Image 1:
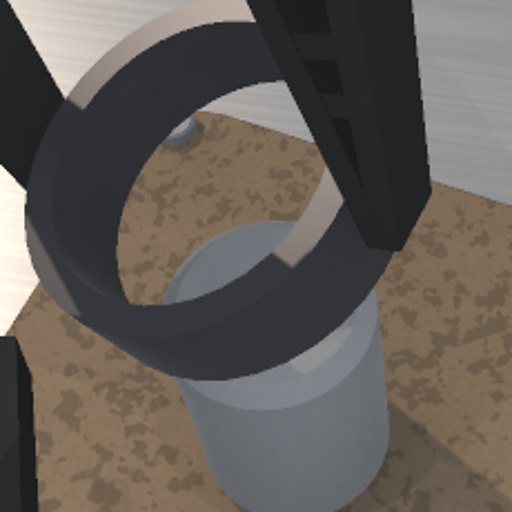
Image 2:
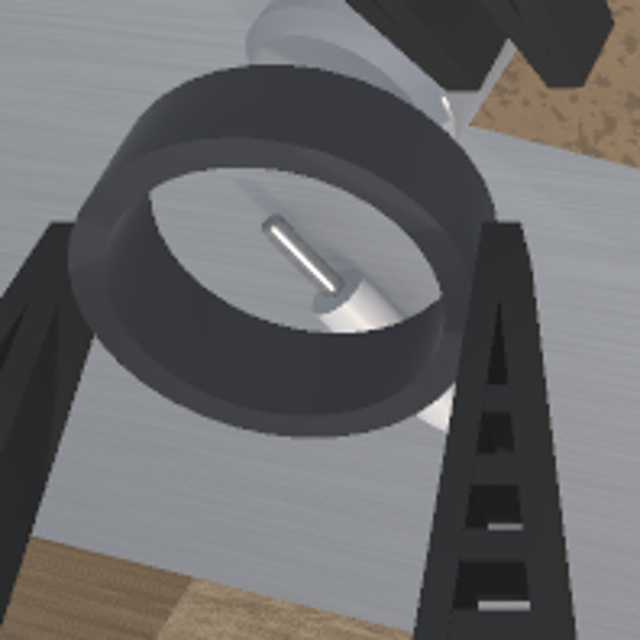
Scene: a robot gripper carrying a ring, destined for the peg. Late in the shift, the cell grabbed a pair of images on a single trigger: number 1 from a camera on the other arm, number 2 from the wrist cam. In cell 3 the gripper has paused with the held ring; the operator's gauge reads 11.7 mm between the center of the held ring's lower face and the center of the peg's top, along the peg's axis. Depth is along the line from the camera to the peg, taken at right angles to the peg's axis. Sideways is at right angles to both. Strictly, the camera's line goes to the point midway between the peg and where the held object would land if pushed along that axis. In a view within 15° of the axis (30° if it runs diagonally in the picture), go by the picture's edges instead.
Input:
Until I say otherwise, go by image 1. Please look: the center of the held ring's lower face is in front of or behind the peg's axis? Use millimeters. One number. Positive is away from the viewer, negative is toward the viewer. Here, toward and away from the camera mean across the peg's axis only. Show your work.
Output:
Image 1: leading end at (246, 210), peg at (266, 302)
Image 2: leading end at (310, 219), peg at (340, 107)
Let g be the gap along the axis, d the offset away from image 1's camera, and s the offset to the right in image 1
s ≈ 0.0 mm
In image 1 it looks 9.7 mm out along the axis: 0.51 g + 0.86 d = 9.7
In image 2 it looks 10.7 mm out along the axis: 0.85 g + 0.18 d + 0.5 s = 10.7
Solving: g = 11.7 mm, d = 4.4 mm
Answer: 4.4
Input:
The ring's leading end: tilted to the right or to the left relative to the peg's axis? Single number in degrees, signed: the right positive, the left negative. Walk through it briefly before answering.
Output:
Leading end at (246, 210)
10 mm back along its center line: (196, 165)
If it were straight, that would be at (233, 153)
The difference has a component of 37.9 px to the left
At about 10.41 px/mm, that's 37.9 / 10.41 = 3.6 mm
Its rear end leans asin(3.6 / 10) = 21° that way, so its leading end points to the right
Answer: 21
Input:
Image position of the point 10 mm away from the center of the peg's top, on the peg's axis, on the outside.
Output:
(255, 253)
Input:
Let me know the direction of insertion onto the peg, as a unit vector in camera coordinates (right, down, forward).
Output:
[0.02, 0.55, 0.84]
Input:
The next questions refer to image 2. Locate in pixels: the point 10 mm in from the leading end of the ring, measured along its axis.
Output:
(281, 287)
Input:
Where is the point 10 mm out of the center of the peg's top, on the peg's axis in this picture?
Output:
(289, 178)
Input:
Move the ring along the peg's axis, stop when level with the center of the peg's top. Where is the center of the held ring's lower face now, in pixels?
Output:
(368, 135)
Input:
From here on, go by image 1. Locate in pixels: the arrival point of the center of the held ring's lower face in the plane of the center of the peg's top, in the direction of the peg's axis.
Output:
(259, 269)
